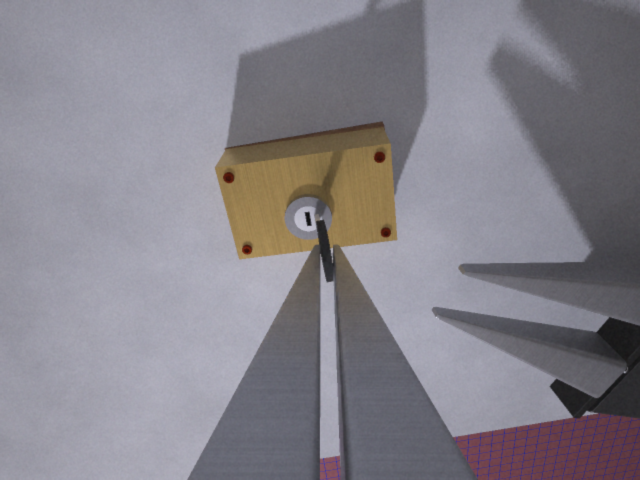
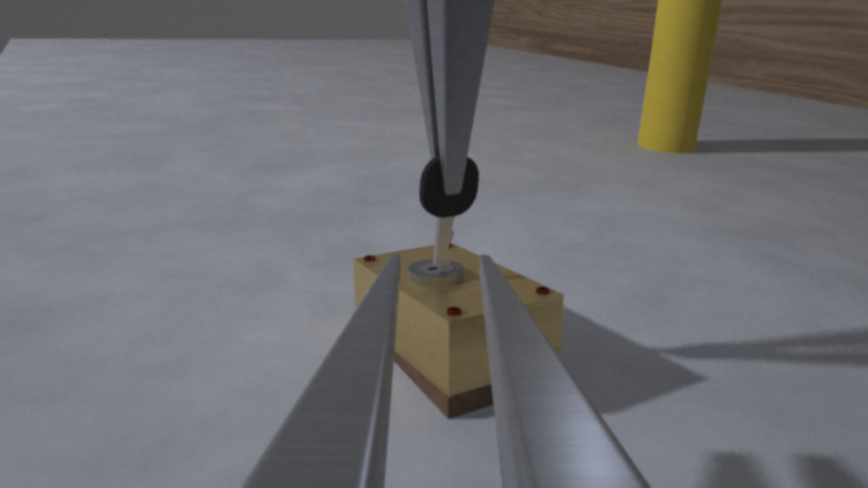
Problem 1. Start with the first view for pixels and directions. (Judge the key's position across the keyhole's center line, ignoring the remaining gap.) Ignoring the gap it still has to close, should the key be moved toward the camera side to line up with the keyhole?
No

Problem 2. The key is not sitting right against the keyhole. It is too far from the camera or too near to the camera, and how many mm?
Too near to the camera, by 1 mm.

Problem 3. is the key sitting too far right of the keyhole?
yes

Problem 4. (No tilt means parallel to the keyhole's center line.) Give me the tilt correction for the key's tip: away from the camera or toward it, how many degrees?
Toward the camera, 3°

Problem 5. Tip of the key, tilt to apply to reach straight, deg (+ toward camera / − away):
3°

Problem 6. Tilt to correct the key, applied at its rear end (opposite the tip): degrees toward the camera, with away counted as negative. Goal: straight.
-3°

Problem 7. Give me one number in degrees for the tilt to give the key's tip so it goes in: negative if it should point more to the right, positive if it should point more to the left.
-6°

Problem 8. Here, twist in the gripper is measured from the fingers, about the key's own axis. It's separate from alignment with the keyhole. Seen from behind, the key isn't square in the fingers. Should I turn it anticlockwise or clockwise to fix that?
clockwise

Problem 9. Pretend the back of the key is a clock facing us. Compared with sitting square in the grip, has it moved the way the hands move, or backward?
It has moved backward, 8°.
